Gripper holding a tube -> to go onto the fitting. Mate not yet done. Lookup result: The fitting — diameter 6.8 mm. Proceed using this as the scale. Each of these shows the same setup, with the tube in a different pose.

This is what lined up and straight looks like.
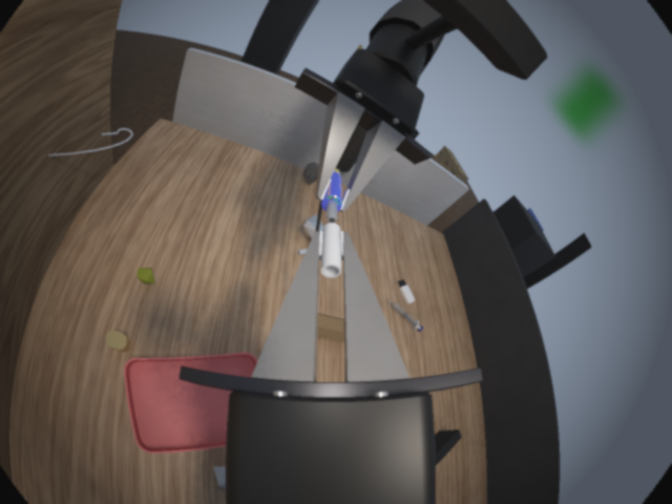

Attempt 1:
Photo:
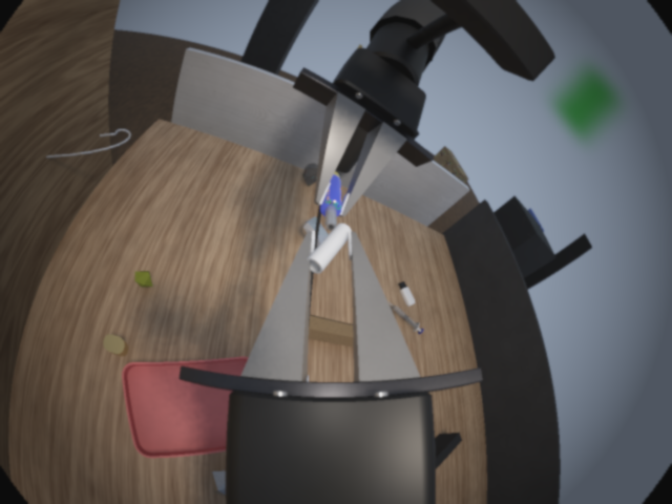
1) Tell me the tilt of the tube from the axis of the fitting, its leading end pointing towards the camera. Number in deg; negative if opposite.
-0.7
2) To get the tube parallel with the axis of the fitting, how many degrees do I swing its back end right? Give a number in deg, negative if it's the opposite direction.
29.5

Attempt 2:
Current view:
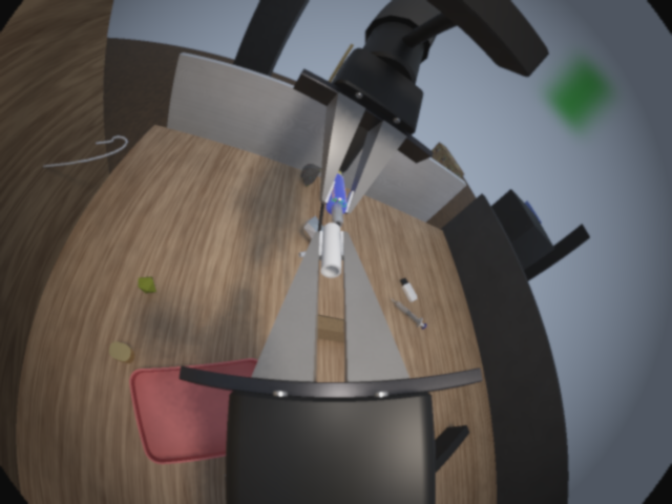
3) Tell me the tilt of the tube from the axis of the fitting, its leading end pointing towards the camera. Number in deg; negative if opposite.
-0.1
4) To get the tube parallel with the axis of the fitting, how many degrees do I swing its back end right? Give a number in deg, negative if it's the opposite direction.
1.8

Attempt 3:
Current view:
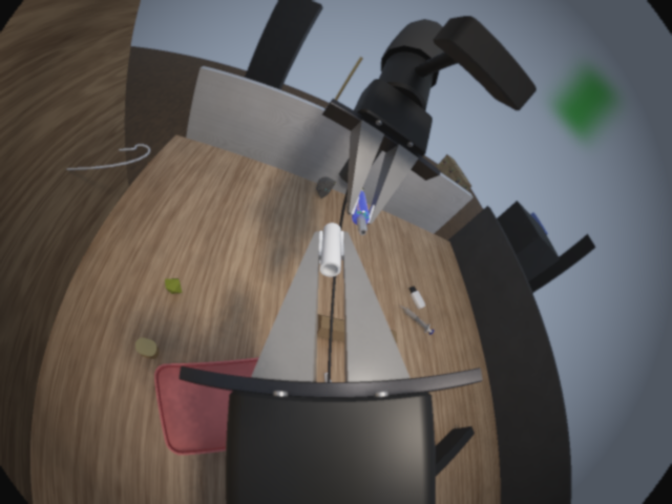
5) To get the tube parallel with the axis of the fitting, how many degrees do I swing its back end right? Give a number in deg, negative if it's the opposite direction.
1.2

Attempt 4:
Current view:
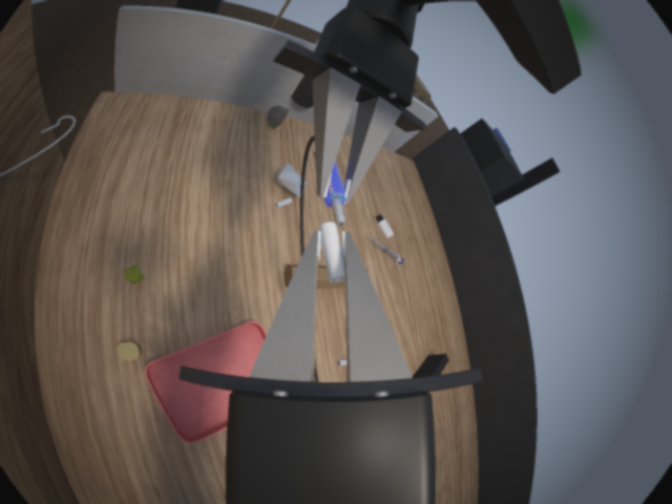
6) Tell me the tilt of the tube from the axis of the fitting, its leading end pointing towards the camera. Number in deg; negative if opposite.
3.0
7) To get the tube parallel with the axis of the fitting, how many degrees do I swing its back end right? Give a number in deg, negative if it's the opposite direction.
-0.4

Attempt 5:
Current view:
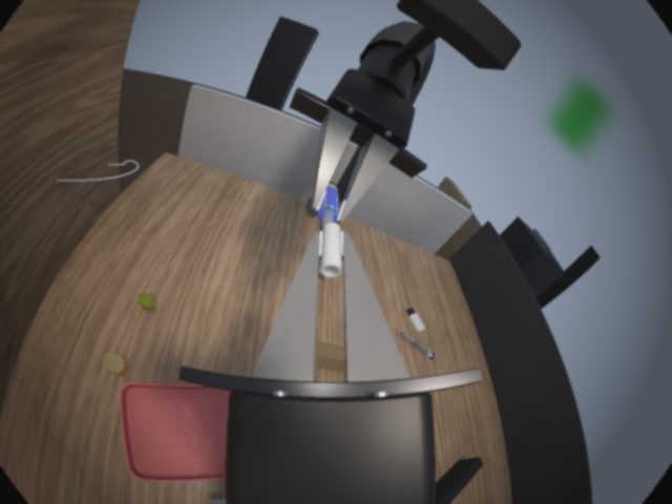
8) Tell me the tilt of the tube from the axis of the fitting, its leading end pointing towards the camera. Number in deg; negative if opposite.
9.2
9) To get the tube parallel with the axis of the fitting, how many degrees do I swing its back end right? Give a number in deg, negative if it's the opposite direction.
-0.3

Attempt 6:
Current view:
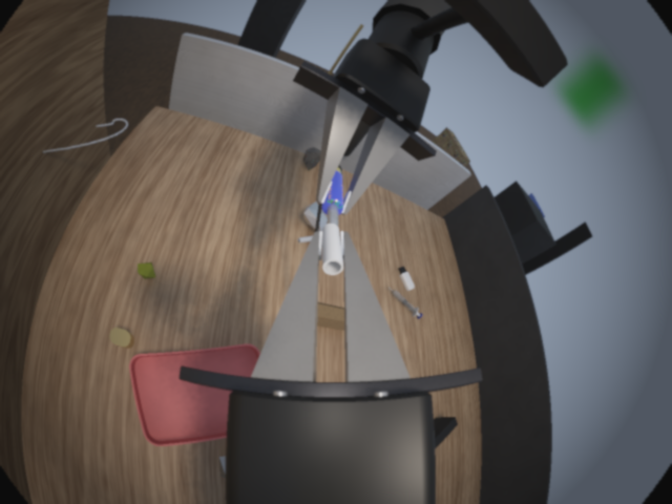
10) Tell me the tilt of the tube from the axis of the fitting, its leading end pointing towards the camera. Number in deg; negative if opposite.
-10.6
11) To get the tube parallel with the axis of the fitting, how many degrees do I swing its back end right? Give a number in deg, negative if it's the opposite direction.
-2.6

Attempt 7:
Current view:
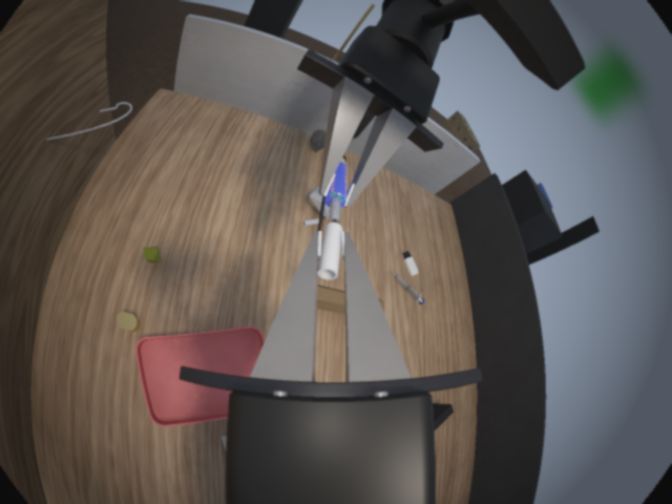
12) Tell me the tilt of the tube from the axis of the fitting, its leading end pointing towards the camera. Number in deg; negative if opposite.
-3.7
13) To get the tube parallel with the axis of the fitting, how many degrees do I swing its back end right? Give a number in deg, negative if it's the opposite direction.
3.5
